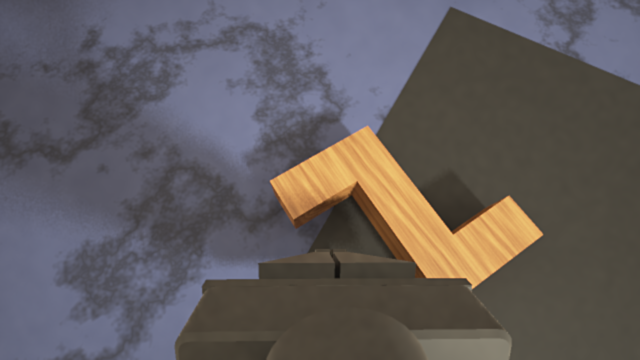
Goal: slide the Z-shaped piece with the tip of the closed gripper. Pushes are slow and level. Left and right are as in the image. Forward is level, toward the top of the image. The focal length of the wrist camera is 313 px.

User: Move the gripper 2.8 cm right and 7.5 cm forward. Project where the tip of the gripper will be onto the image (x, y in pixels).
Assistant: [373, 133]

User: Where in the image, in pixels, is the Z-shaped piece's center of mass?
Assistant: [397, 213]

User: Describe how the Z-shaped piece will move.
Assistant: It slides, and turns clockwise by about 30° (seen from above).

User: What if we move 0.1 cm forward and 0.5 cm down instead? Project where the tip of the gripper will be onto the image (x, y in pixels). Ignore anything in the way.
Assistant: [330, 256]

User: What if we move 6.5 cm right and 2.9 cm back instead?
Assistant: [459, 314]

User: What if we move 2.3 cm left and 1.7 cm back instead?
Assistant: [285, 290]
